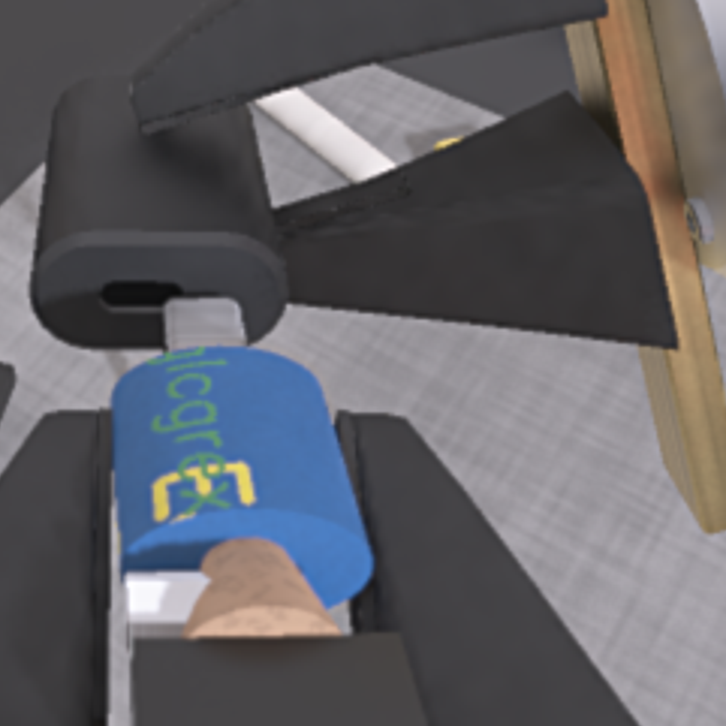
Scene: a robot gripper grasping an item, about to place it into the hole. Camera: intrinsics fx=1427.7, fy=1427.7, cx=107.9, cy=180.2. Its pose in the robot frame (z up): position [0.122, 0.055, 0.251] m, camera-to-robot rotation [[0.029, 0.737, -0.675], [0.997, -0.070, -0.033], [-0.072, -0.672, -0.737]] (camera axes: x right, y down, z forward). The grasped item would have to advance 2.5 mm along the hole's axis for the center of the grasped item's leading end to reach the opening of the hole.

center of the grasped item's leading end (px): [200, 308]
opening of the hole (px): [141, 296]
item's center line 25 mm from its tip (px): [228, 465]
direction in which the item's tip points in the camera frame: [-0.03, -0.43, 0.90]
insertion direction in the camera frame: [0.01, -0.40, 0.92]
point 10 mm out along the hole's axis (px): [142, 348]
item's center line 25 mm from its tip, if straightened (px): [214, 458]
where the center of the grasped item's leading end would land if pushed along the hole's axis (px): [199, 295]
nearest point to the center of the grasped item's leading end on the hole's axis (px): [141, 308]
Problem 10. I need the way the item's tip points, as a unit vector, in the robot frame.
[-0.93, -0.03, -0.38]
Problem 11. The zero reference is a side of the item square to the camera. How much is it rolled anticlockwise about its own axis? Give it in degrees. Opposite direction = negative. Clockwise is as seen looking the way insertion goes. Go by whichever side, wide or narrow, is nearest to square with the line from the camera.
-10.4
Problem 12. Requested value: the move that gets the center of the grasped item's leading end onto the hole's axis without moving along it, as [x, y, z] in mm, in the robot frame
[-0.2, -5.7, 0.2]
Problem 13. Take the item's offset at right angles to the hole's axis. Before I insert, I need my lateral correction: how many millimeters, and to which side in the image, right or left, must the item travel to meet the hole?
6 mm, left
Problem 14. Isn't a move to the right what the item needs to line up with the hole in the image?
No
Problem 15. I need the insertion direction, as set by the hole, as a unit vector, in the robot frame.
[-0.91, 0.01, -0.40]
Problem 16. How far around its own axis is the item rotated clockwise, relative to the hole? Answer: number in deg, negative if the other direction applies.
0.0
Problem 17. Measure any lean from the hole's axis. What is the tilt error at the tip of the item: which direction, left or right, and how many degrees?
Left, 2.4°
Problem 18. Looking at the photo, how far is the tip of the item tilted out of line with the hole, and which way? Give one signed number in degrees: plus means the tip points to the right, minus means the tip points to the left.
-2.4°
